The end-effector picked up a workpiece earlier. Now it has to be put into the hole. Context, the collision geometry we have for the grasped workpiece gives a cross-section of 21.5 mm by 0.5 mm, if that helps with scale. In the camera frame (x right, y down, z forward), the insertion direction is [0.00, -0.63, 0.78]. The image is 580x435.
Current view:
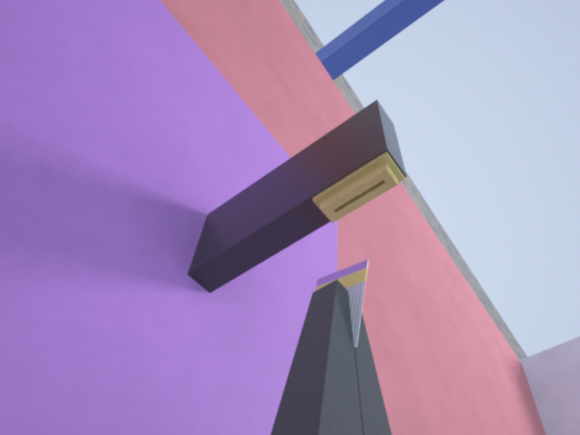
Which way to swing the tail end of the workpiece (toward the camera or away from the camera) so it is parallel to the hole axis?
Toward
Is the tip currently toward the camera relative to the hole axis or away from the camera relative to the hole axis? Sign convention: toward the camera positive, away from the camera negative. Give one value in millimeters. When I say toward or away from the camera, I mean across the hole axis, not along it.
-13.3
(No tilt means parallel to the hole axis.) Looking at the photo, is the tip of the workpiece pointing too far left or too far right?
It's pointing too far right.
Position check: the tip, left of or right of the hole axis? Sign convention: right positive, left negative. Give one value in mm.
-7.4
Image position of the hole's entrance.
(358, 197)
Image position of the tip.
(342, 269)
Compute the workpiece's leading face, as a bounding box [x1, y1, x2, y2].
[318, 259, 367, 279]
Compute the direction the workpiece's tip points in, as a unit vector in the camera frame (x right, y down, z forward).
[0.15, -0.70, 0.70]
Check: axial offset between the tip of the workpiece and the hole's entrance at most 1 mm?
No
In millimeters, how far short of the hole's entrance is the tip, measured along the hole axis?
25.2 mm
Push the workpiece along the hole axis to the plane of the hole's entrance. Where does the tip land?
(340, 227)
